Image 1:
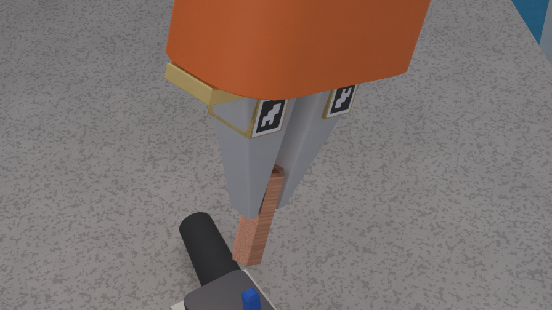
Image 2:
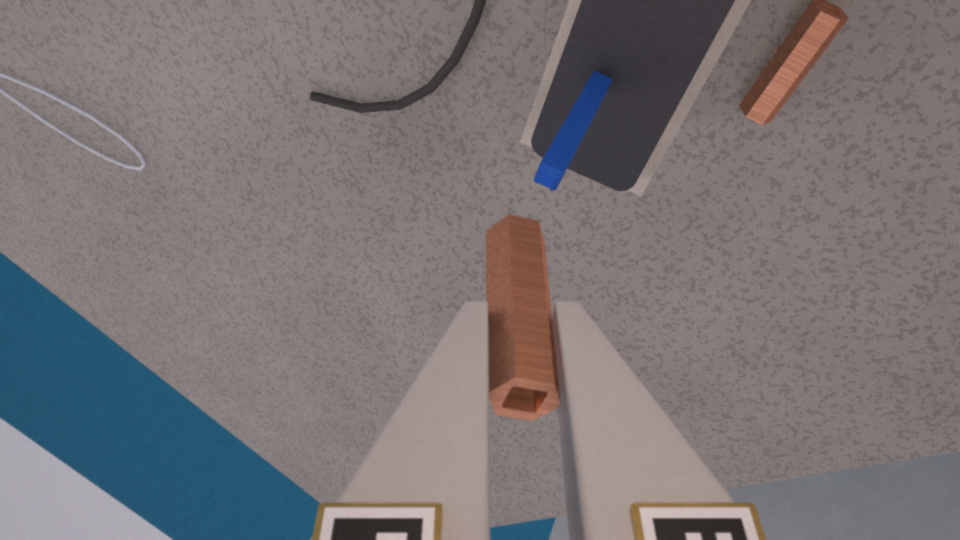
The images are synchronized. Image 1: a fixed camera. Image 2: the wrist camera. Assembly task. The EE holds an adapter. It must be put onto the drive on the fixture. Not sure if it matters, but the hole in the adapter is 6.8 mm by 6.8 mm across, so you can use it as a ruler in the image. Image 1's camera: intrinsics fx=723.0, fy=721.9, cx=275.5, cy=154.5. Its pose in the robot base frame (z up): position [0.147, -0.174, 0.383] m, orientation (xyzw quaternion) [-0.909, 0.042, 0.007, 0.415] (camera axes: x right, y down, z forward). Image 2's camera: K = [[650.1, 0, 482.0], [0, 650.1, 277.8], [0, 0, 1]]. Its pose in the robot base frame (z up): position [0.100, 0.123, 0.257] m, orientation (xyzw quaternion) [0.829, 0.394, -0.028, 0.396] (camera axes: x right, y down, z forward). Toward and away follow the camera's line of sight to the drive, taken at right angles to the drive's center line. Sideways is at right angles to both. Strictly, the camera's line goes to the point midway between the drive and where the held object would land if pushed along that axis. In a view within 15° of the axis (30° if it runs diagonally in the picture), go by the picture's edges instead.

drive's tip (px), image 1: (250, 293)
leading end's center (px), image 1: (246, 257)
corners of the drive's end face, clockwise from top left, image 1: (242, 291), (252, 286), (258, 294), (248, 299)
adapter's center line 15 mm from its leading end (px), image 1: (253, 228)
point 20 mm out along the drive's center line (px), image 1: (247, 263)
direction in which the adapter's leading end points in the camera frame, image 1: [-0.23, 0.87, 0.44]
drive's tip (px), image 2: (546, 179)
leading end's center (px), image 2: (515, 236)
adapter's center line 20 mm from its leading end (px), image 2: (519, 301)
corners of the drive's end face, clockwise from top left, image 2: (540, 167), (559, 175), (552, 191), (534, 183)
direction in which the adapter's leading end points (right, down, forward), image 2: [0.00, -0.71, 0.71]
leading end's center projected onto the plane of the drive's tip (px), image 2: (546, 179)
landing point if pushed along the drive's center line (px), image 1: (250, 292)

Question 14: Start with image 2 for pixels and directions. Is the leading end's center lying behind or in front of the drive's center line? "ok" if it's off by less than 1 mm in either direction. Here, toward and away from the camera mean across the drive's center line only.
ok

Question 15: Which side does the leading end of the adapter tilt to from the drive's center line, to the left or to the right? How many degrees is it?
20° left

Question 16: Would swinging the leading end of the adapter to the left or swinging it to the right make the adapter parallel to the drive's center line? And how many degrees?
20° right
